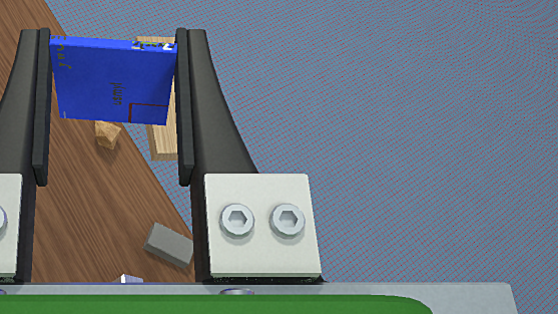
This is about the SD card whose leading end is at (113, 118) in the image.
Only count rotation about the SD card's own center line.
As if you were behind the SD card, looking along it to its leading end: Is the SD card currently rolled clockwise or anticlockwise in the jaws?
Clockwise
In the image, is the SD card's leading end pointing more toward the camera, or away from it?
Away
